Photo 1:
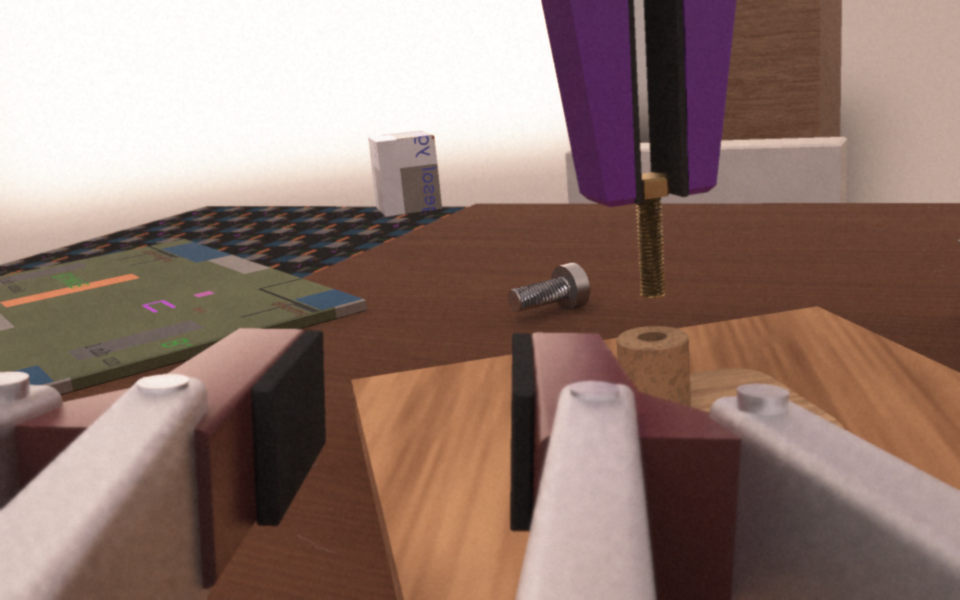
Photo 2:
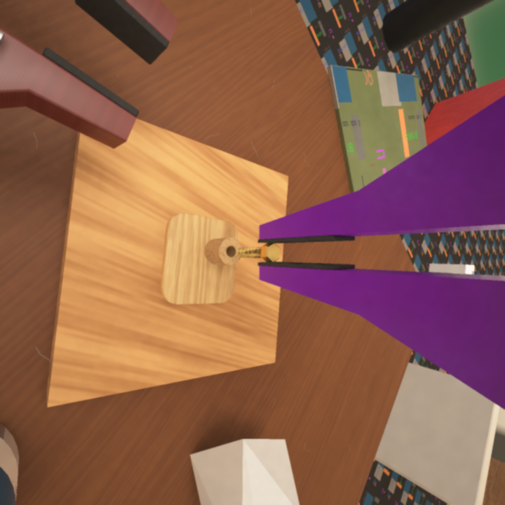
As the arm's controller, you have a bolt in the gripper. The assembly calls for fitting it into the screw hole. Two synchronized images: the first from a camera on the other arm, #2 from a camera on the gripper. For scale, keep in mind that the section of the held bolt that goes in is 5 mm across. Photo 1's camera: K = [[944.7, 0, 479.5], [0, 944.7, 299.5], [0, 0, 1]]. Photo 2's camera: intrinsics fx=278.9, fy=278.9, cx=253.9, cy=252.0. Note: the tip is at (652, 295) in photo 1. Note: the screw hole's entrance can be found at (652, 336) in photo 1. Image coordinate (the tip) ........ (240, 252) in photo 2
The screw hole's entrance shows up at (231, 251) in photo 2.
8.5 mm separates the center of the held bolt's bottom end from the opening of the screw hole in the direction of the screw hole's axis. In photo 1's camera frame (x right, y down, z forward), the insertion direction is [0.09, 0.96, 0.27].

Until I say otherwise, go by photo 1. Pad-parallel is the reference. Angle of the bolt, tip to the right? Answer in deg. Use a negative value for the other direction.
0
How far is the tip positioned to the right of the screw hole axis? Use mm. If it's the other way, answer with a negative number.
0
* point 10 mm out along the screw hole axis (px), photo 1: (650, 288)
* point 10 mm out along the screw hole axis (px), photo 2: (242, 251)
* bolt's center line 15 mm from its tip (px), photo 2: (260, 252)
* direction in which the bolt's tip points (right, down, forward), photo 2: [-0.62, 0.00, 0.78]
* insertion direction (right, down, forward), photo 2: [-0.62, 0.00, 0.78]
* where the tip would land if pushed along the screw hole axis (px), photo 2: (231, 252)
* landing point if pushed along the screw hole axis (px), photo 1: (654, 336)
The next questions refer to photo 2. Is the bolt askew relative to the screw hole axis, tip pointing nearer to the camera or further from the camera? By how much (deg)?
0°
